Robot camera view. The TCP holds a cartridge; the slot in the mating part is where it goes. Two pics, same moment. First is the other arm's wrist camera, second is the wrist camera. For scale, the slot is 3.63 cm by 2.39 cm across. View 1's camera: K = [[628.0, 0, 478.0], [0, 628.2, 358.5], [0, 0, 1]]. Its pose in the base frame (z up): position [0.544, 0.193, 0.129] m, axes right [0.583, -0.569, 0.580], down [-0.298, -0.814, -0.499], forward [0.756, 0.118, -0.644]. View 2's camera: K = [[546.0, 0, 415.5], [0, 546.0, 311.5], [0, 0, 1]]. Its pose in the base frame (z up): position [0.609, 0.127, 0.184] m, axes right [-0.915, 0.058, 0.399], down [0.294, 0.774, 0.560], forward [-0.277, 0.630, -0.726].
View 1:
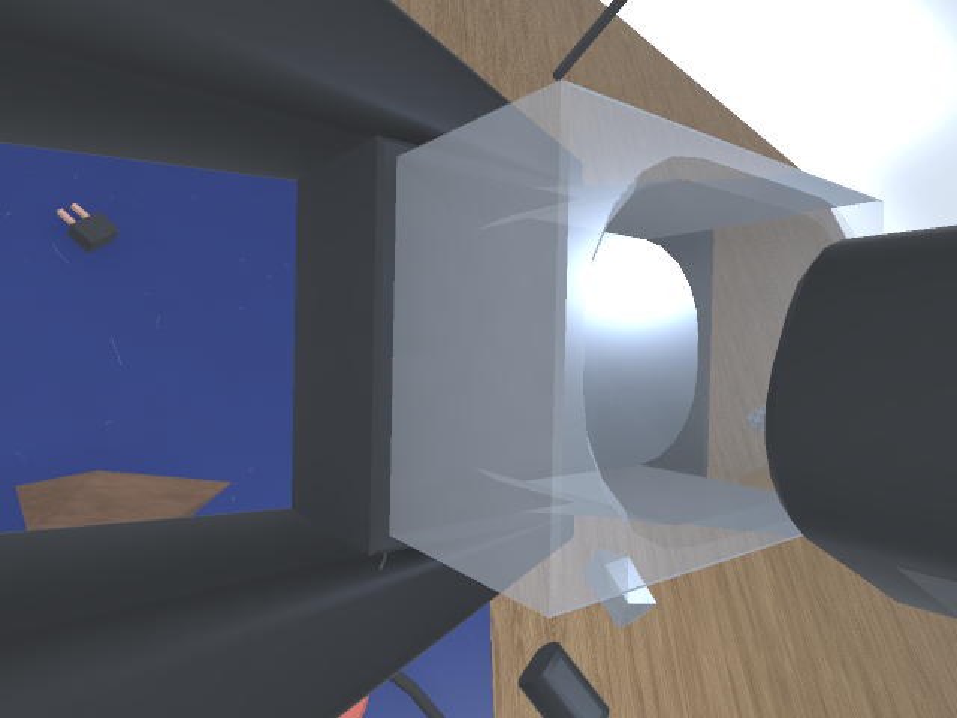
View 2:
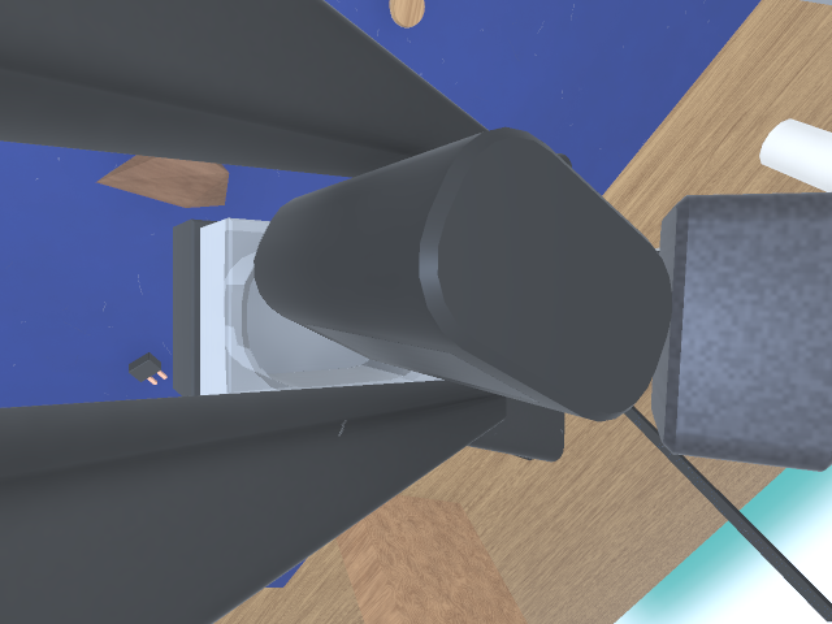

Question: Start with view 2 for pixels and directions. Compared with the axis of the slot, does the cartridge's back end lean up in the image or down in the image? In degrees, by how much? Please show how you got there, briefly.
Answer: Leading end at (351, 282)
30 mm back along its center line: (466, 285)
If it were straight, that would be at (472, 283)
The difference has a component of 2.5 px down in the image
At about 8.81 px/mm, that's 2.5 / 8.81 = 0.3 mm
Its back end leans asin(0.3 / 30) = 1° that way, so its leading end points up in the image
Final answer: Down, 1°

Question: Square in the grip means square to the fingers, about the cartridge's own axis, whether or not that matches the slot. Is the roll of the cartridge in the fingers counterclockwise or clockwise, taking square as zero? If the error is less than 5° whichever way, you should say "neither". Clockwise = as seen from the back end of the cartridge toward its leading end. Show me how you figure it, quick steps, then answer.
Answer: Across its leading end, its midline runs from (328, 332) to (373, 235)
Square in the fingers, that would run from (350, 337) to (352, 227)
So it's rolled about 26° clockwise
Final answer: Clockwise

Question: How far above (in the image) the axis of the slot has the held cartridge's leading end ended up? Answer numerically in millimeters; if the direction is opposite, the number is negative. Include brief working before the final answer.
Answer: Leading end at (351, 282), slot at (354, 316)
Gap along the axis ≈ 6.0 mm
Pushed straight in, it lands at (335, 282)
Its miss has a component of 32.0 px up in the image
Scale that way ≈ 5.85 px/mm
Offset = 32.0 / 5.85 = 5.5 mm
Final answer: 5.5

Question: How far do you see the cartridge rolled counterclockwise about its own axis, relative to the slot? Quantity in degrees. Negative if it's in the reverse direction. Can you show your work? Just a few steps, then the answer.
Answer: Across its leading end, its midline runs from (328, 332) to (373, 235)
Matched to the slot, that would run from (350, 337) to (352, 227)
So it's rolled about 26° clockwise
Final answer: -26

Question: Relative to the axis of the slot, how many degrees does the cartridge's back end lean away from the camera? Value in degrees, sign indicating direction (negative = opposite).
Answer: -1

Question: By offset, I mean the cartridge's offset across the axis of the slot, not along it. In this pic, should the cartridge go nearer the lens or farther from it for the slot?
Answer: Farther

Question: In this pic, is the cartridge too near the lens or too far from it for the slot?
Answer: Too near
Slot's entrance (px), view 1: (763, 355)
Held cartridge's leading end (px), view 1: (869, 436)
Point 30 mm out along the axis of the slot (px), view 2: (463, 328)
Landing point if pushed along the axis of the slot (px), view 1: (786, 426)

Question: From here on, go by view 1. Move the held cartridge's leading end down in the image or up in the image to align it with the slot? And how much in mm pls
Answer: Up, 5.4 mm

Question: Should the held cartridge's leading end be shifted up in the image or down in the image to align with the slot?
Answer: Up
